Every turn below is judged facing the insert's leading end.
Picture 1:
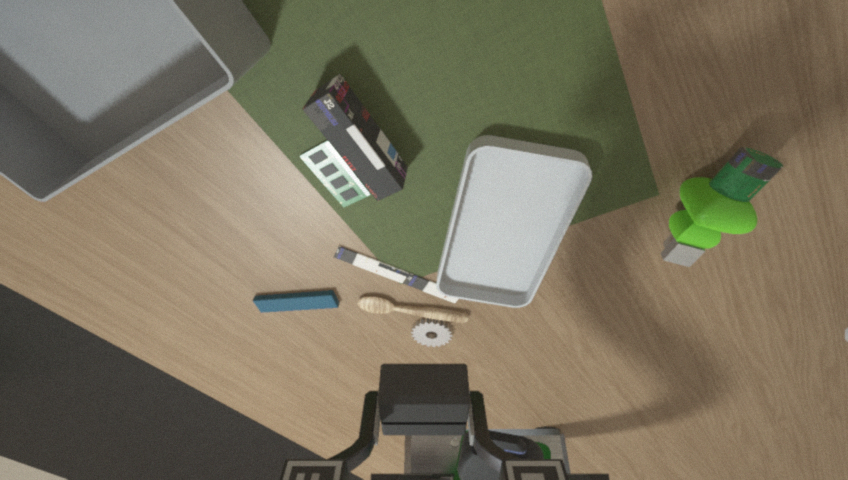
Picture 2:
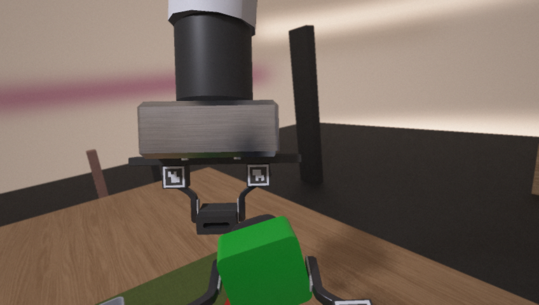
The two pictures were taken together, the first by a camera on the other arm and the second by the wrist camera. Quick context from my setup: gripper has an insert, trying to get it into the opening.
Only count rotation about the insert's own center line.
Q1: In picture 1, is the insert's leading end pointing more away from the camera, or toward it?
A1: Toward
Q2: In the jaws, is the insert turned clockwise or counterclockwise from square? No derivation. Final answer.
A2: Clockwise
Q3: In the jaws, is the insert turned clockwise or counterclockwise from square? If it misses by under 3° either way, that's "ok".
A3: Clockwise
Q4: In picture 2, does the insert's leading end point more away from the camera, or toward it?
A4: Away
